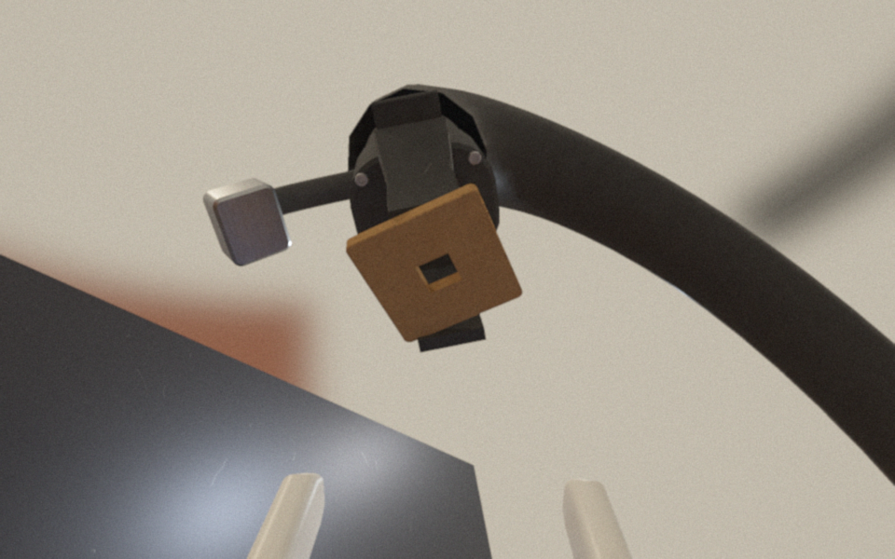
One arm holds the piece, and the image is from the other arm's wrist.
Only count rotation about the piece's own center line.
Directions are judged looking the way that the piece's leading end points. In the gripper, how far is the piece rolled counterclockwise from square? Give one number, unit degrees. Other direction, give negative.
-14.8
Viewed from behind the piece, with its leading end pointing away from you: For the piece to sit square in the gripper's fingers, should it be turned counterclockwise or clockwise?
Counterclockwise
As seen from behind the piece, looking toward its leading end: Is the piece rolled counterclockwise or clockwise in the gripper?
Clockwise
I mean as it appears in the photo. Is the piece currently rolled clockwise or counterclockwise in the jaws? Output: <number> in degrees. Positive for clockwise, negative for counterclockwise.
-14.8
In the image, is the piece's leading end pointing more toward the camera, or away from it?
Toward
